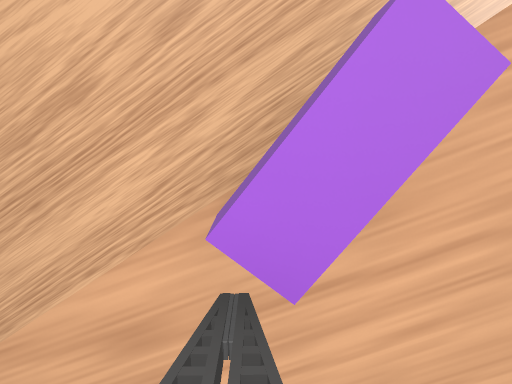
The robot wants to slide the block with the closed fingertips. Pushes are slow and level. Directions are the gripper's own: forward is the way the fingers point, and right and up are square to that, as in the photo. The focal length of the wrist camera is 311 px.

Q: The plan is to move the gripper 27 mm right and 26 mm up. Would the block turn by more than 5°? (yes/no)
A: yes

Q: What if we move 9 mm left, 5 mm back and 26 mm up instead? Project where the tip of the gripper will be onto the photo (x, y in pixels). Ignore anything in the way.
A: [205, 241]

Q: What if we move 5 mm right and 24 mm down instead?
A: [247, 354]

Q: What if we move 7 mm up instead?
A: [234, 285]
